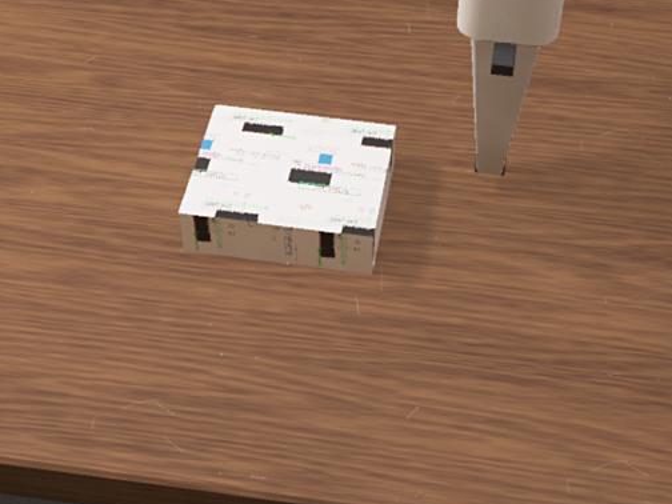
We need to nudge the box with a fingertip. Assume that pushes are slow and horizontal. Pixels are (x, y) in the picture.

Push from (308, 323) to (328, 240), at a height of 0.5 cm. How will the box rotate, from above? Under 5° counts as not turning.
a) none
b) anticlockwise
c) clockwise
b
